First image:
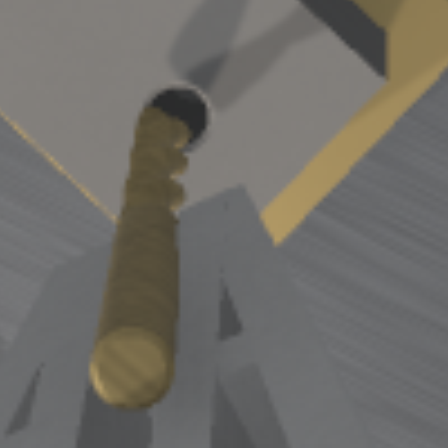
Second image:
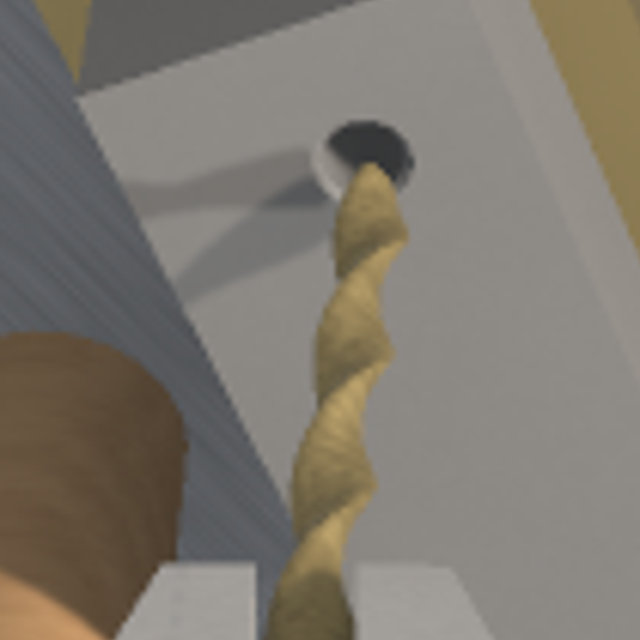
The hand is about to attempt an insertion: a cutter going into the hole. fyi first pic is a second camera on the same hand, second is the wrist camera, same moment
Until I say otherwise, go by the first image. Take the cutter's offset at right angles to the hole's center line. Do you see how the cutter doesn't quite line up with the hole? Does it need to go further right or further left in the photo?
It needs to go further right.

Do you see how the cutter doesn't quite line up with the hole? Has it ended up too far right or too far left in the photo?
It's ended up too far left.

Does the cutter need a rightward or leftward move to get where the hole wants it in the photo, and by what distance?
Rightward, 0.9 mm

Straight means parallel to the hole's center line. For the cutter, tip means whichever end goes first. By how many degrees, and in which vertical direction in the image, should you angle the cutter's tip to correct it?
3° up

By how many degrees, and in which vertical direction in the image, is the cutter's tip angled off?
3° down

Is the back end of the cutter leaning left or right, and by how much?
Right, 4°

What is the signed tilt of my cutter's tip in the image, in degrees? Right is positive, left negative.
-4°

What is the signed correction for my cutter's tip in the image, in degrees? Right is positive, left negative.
4°
